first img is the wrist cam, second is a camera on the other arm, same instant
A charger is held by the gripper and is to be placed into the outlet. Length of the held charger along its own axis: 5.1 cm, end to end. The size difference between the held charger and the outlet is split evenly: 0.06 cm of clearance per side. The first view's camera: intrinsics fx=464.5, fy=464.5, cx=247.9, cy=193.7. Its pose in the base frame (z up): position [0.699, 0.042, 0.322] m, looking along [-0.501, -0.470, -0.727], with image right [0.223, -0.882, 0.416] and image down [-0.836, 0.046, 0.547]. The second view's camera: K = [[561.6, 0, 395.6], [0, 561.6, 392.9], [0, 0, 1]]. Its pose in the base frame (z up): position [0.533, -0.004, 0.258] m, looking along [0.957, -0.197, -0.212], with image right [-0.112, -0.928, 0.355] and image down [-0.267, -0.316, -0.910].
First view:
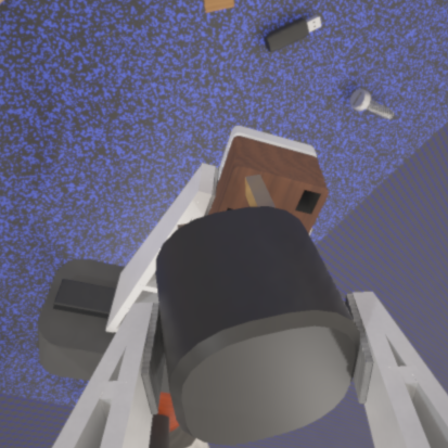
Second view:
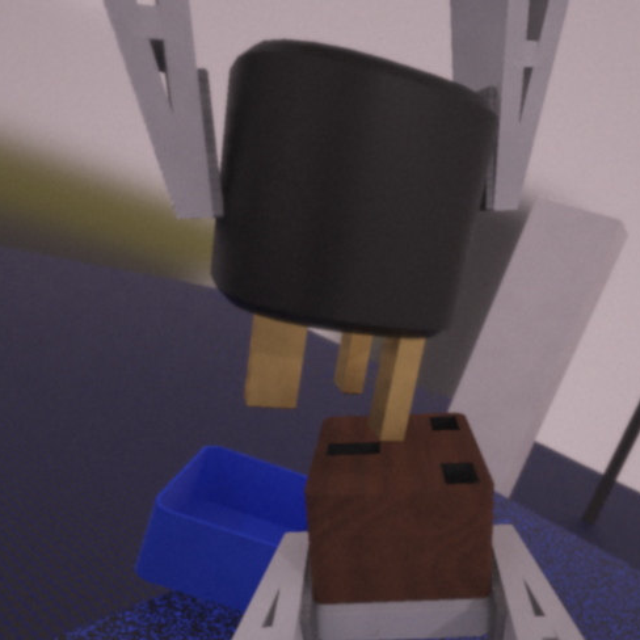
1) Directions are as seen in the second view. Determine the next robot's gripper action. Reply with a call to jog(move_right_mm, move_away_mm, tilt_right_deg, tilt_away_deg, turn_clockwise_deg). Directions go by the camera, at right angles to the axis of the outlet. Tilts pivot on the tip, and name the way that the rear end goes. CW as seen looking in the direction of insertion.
jog(14.2, -3.1, -12, 1, 20)
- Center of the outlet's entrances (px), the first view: (264, 224)
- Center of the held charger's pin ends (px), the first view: (219, 221)
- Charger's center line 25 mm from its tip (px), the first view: (240, 290)
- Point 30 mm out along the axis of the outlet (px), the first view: (272, 299)
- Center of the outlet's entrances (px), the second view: (396, 447)
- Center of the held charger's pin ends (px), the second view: (312, 407)
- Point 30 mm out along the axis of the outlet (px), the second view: (392, 272)
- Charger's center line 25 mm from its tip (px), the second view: (335, 263)
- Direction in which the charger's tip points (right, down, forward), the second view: [-0.19, 0.94, 0.29]
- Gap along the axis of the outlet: 0.0070 m
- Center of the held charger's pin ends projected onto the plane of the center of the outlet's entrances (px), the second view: (315, 445)
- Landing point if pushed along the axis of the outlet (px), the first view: (219, 207)
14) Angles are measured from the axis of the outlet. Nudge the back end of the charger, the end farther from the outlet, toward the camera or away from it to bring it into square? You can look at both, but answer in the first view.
Toward the camera
